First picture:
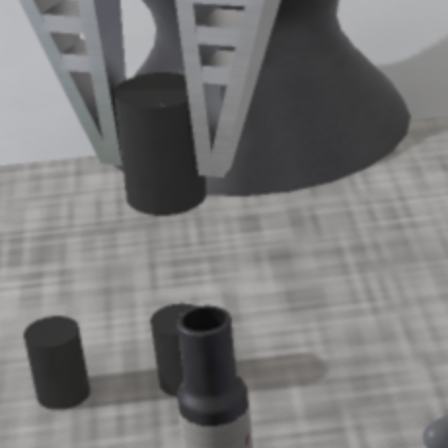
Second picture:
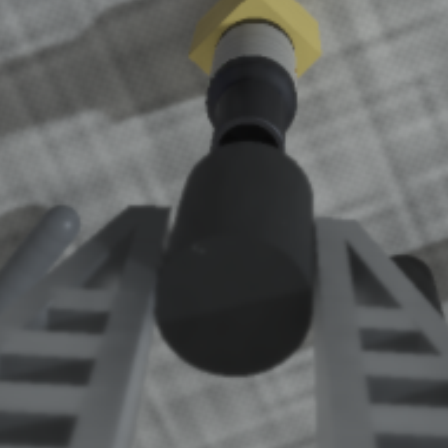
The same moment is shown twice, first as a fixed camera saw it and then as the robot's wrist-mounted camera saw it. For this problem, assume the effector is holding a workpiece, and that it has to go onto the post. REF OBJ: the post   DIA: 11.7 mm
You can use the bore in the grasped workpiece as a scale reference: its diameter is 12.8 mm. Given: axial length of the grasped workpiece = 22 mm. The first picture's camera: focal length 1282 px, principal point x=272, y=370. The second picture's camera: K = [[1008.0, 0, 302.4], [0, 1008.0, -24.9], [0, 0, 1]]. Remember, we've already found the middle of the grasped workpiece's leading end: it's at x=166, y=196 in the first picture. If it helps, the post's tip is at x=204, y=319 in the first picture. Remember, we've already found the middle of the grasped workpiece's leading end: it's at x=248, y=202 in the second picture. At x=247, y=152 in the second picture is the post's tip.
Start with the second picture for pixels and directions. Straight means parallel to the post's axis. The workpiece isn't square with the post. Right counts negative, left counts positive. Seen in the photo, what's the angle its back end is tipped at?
2°
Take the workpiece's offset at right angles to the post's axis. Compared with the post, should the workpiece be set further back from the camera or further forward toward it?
Further back
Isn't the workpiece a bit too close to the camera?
Yes
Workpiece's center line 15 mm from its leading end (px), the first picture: x=160, y=125
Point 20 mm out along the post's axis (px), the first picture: x=194, y=237
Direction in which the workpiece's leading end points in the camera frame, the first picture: [0.03, 0.80, 0.60]
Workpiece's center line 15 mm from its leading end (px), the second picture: x=238, y=268
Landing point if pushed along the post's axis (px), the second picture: x=255, y=96
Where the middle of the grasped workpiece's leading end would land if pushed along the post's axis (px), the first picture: x=185, y=342
